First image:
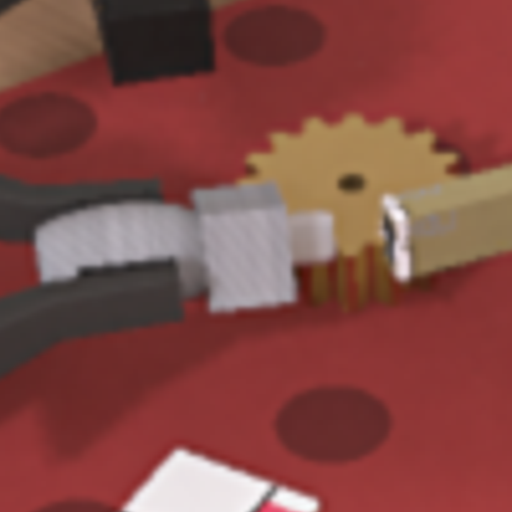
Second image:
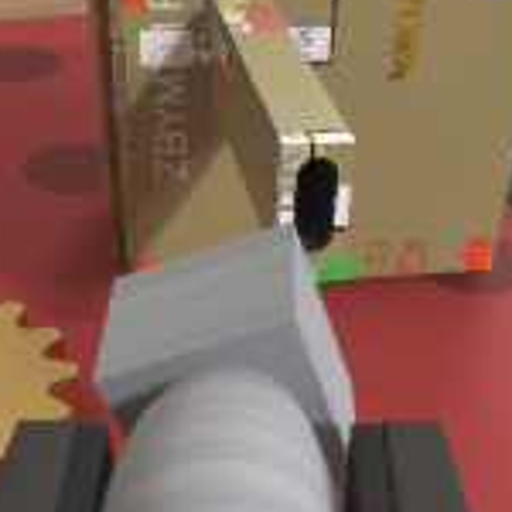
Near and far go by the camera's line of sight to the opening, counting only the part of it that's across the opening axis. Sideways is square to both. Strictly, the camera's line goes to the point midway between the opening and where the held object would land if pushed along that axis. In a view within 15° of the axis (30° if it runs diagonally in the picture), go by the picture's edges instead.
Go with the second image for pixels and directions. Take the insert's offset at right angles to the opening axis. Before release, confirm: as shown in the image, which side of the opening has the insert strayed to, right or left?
Left
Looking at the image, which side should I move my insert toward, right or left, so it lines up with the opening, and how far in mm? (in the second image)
Right, 10 mm
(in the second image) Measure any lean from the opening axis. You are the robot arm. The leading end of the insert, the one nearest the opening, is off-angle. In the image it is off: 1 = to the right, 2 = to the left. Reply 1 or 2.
1
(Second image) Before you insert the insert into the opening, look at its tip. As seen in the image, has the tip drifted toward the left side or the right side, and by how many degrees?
The right side, 10.5 degrees
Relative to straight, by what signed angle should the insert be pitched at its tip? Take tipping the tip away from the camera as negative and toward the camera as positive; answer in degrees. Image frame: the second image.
+5.0°
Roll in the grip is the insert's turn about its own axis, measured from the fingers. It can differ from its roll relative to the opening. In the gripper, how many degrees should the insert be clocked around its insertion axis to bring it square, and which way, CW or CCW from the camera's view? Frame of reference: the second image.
19.5° CW
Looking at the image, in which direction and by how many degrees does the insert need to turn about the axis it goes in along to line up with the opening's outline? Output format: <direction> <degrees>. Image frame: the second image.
clockwise 22.0
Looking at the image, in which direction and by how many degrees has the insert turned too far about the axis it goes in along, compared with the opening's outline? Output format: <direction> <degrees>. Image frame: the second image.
counterclockwise 22.0
